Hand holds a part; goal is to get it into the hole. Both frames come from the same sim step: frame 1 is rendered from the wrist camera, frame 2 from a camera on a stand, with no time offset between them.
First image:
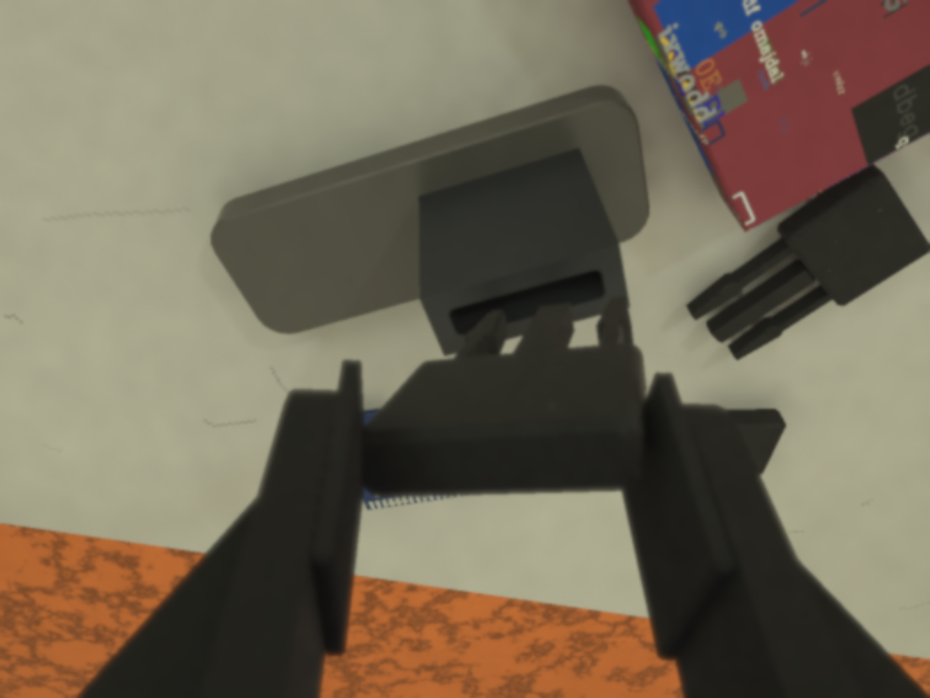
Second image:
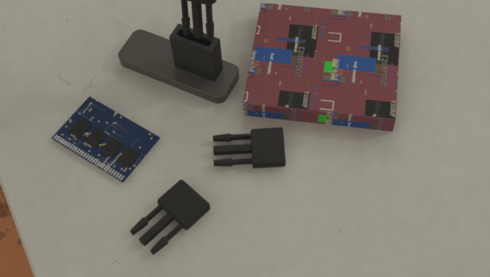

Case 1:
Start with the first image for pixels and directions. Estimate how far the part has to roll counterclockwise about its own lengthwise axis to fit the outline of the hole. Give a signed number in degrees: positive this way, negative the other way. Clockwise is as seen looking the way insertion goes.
3.6
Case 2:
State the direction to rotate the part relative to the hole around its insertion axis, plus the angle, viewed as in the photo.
counterclockwise, 3.6°
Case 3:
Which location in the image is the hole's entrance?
(526, 303)
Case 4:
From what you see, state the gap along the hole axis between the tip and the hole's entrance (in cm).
0.4
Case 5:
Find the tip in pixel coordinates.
(557, 317)
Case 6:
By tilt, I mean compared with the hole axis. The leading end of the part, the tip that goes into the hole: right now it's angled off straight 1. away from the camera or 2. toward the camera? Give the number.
1
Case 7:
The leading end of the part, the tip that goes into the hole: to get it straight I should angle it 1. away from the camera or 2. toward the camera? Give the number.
2
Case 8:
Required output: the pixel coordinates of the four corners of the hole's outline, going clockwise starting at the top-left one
(446, 310), (600, 268), (606, 296), (457, 336)
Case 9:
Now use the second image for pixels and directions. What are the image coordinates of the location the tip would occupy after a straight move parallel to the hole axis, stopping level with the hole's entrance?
(199, 41)
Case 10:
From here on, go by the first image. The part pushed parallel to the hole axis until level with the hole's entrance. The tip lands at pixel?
(553, 301)
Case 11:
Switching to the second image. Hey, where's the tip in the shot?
(198, 37)
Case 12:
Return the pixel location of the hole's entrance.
(194, 37)
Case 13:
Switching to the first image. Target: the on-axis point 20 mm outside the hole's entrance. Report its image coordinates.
(544, 391)
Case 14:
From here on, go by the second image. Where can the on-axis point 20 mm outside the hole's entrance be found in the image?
(191, 18)
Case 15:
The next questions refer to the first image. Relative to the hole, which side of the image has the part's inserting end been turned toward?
Right
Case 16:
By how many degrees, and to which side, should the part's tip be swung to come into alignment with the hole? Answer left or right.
12.6 degrees, left
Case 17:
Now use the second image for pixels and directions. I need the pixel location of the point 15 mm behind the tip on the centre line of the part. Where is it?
(197, 15)
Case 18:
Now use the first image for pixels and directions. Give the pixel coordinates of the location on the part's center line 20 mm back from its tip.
(535, 362)
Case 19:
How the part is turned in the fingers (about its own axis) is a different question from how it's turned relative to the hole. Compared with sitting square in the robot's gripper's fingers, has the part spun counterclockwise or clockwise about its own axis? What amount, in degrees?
14.5° counterclockwise
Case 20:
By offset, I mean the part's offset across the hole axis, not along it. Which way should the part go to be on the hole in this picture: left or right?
left
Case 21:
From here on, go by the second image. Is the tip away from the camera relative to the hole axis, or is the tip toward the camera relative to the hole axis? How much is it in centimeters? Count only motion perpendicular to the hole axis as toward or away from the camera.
0.3 cm toward
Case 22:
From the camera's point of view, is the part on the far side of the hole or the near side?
The near side
